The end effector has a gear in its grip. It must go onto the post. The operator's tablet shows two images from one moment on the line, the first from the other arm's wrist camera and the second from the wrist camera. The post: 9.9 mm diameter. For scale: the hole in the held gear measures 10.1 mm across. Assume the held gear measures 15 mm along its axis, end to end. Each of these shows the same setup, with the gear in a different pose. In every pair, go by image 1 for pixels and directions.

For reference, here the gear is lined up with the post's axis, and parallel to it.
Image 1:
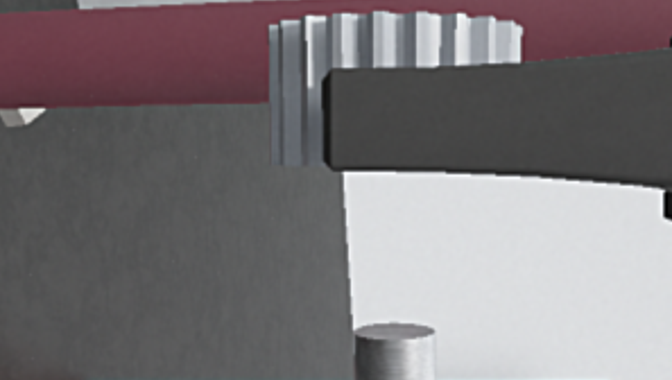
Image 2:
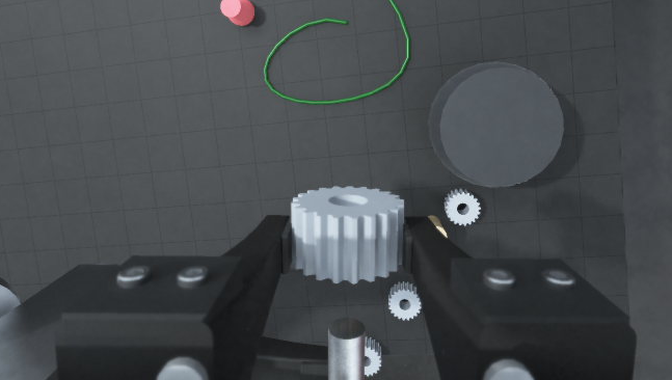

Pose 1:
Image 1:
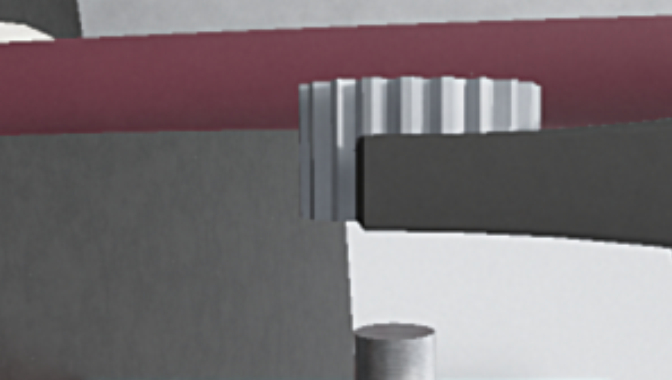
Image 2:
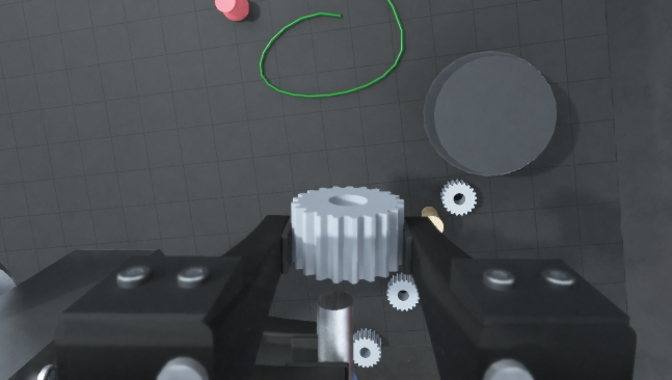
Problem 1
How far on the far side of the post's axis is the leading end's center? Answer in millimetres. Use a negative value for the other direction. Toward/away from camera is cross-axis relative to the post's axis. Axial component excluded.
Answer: 3.5

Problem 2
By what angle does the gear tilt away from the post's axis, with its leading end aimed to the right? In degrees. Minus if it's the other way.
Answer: 0
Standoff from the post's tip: 13.6 mm

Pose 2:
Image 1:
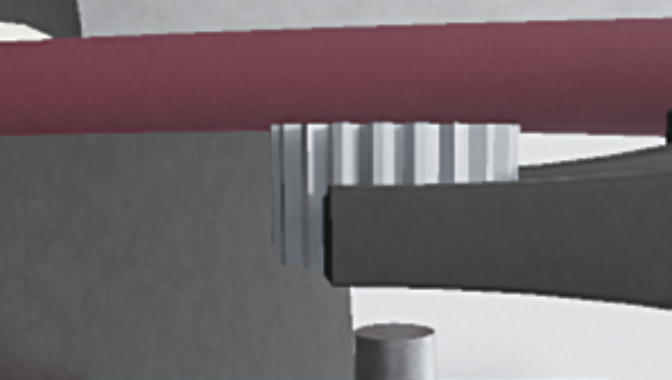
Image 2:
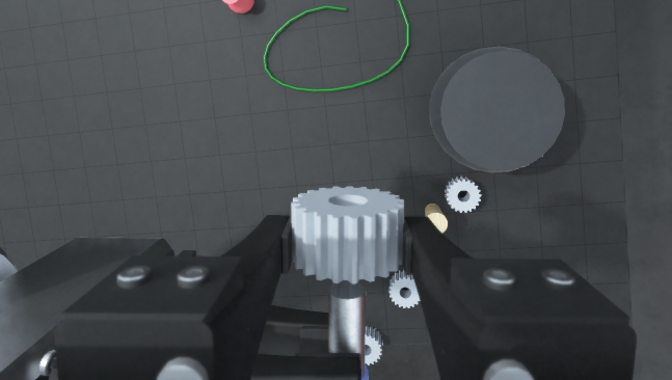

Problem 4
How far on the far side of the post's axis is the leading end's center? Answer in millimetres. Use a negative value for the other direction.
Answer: 0.0

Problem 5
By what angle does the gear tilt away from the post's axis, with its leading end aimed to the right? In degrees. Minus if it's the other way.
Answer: 0
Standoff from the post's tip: 9.0 mm

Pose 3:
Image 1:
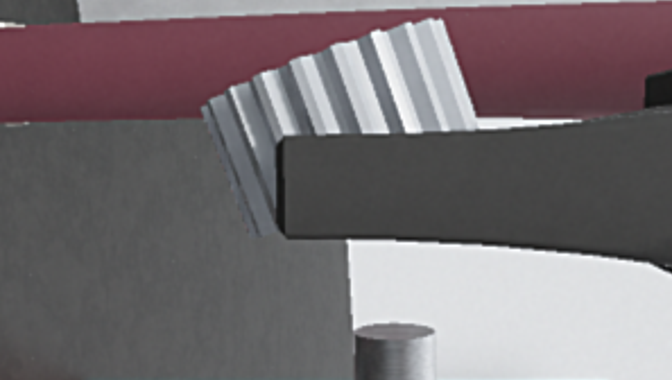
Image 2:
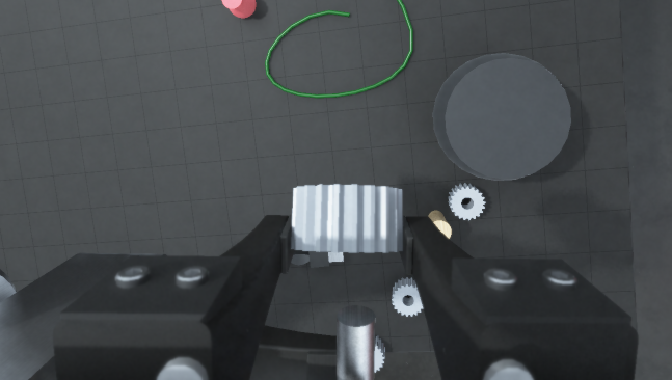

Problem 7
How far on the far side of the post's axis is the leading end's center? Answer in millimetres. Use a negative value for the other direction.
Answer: -2.4

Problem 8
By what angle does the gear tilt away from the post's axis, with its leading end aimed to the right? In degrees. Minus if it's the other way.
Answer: 20
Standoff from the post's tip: 16.4 mm

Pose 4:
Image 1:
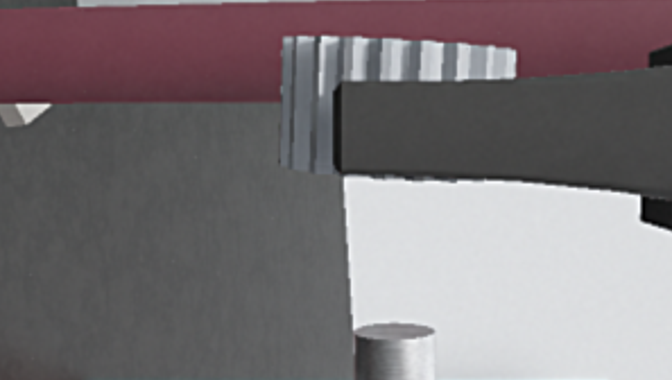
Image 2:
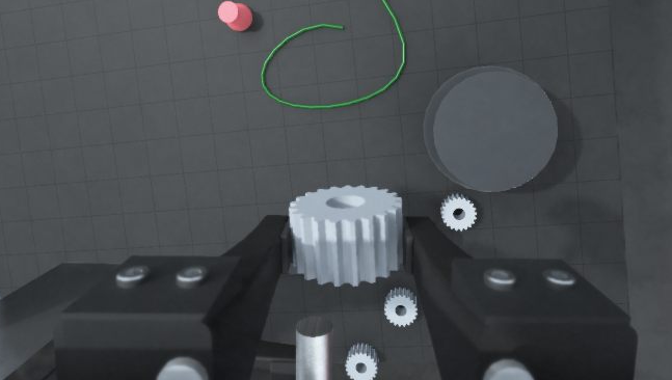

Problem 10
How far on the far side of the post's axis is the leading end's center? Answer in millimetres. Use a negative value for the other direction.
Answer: 8.9

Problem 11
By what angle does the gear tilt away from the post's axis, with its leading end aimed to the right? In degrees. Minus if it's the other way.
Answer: -3
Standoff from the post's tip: 19.0 mm

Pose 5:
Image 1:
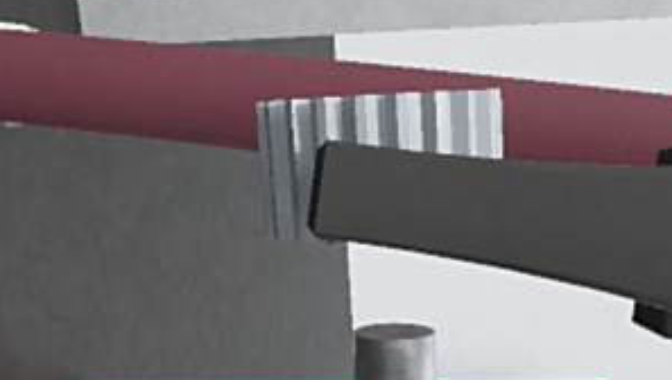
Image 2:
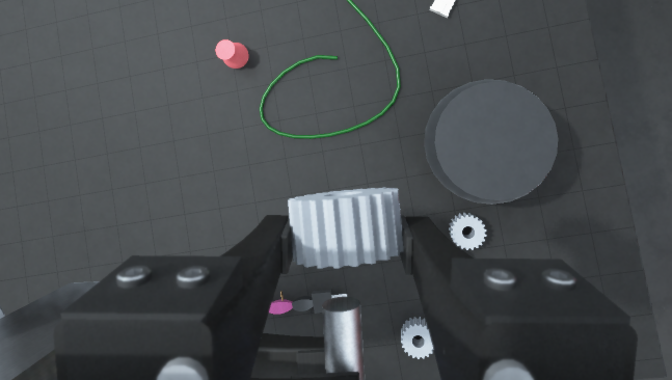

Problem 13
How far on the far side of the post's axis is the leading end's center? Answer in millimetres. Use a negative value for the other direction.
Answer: 2.7

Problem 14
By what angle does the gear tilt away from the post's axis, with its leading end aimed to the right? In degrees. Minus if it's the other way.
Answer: 3
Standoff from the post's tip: 12.5 mm
